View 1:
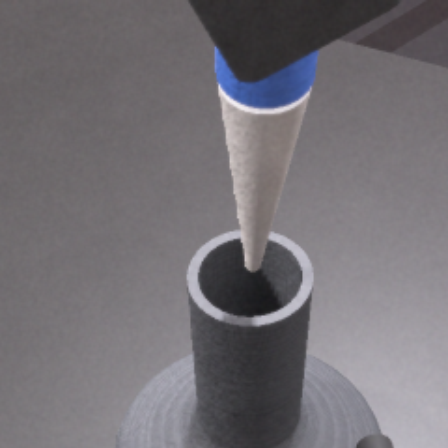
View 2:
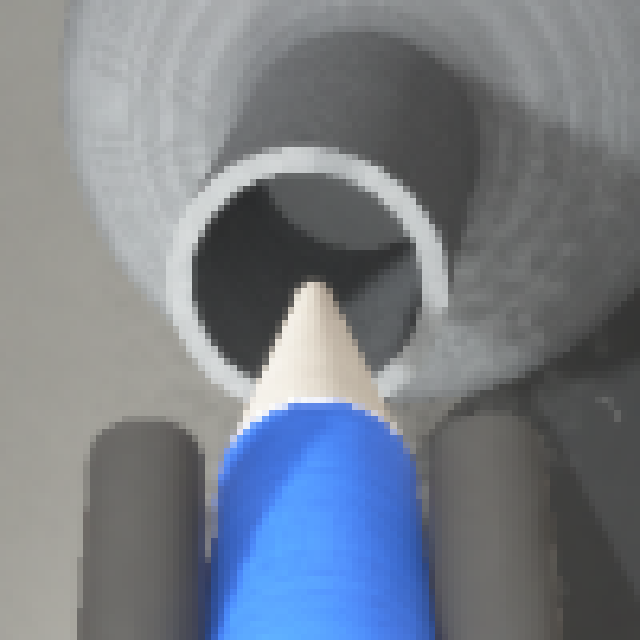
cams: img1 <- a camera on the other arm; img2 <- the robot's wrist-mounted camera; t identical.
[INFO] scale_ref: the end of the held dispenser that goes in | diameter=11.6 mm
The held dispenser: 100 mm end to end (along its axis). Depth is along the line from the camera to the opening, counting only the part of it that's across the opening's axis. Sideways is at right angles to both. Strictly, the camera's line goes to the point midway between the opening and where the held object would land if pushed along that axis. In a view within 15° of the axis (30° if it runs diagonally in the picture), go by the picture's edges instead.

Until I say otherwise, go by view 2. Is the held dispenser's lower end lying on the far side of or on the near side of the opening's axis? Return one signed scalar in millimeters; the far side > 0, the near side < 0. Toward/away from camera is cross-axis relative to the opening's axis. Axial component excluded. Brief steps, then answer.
View 2: leading end at (314,296), opening at (306,285)
View 1: leading end at (253,265), opening at (249,275)
Let g be the gap along the axis, d the offset away from view 2's camera, and s the offset to the right in view 2
s ≈ 0.8 mm
In view 2 it looks 0.5 mm out along the axis: 0.31 g + 0.95 d - 0.01 s = 0.5
In view 1 it looks 1.6 mm out along the axis: 0.66 g + 0.08 d - 0.75 s = 1.6
Solving: g = 3.4 mm, d = -0.6 mm
So: -0.6
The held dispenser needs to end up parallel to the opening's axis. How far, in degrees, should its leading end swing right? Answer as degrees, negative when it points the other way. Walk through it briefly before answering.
Leading end at (314,296)
50 mm back along its center line: (319,562)
If it were straight, that would be at (214,562)
The difference has a component of 97.9 px right
At about 18.05 px/mm, that's 97.9 / 18.05 = 5.4 mm
Its rear end leans asin(5.4 / 50) = 6° that way, so its leading end points left
So: 6
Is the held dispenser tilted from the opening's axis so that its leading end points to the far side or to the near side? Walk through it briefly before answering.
Leading end at (314,296)
50 mm back along its center line: (319,562)
If it were straight, that would be at (214,562)
The difference has a component of 35.1 px to the near side
At about 16.55 px/mm, that's 35.1 / 16.55 = 2.1 mm
Its rear end leans asin(2.1 / 50) = 2° that way, so its leading end points to the far side
So: Far side
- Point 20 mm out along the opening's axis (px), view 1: (250,183)
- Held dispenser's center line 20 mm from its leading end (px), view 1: (258,181)
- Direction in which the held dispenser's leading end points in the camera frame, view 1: [0.03, 0.41, 0.91]
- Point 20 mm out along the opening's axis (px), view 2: (272,372)
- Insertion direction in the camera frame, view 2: [0.09, -0.34, 0.93]
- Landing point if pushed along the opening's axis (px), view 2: (320,282)
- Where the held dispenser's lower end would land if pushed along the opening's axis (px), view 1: (252,280)
